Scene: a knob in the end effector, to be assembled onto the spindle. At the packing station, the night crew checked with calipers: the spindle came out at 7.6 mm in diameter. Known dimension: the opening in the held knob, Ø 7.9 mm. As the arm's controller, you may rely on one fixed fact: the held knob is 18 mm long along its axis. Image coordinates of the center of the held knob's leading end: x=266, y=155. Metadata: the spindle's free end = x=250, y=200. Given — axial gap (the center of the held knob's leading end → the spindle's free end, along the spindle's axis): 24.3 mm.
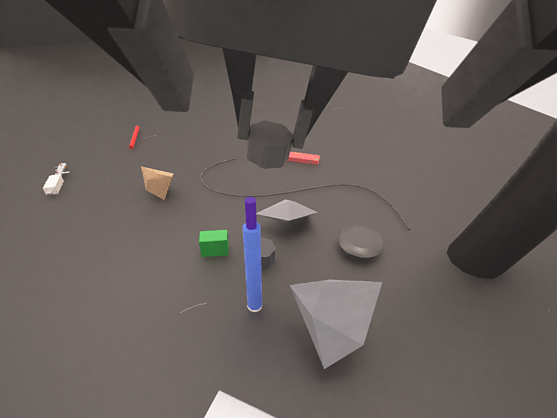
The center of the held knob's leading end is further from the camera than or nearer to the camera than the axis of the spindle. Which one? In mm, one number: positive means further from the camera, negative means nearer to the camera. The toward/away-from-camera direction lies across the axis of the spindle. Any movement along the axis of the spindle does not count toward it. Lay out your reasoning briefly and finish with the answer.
Bottom at x=266, y=155, spindle at x=250, y=200
Gap along the axis ≈ 24.3 mm
Pushed straight on, it lands at x=267, y=185
Its miss has a component of 14.6 px further from the camera
Scale that way ≈ 0.82 px/mm
Offset = 14.6 / 0.82 = 17.8 mm
Answer: 17.8
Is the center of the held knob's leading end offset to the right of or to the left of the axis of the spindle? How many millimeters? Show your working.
Bottom at x=266, y=155, spindle at x=250, y=200
Gap along the axis ≈ 24.3 mm
Pushed straight on, it lands at x=267, y=185
Its miss has a component of 17.1 px to the right
Scale that way ≈ 1.42 px/mm
Offset = 17.1 / 1.42 = 12.0 mm
Answer: 12.0 mm right
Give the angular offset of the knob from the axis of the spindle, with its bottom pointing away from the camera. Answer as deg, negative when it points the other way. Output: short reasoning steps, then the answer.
If it were straight, the knob would be seen about 61° from end-on
It's seen about 54° from end-on
Its upper end leans 61 - 54 = 7° nearer to the camera, so its bottom points further from the camera
Answer: 7
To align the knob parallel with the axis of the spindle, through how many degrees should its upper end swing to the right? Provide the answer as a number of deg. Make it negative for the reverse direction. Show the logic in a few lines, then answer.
Bottom at x=266, y=155
10 mm back along its center line: x=269, y=143
If it were straight, that would be at x=266, y=142
The difference has a component of 2.3 px to the right
At about 1.51 px/mm, that's 2.3 / 1.51 = 1.5 mm
Its upper end leans asin(1.5 / 10) = 9° that way, so its bottom points to the left
Answer: -9
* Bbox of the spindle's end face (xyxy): [244, 196, 255, 203]
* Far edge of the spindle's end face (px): x=250, y=196
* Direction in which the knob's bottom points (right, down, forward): [-0.18, 0.69, 0.71]
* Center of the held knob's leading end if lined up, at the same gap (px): x=249, y=169
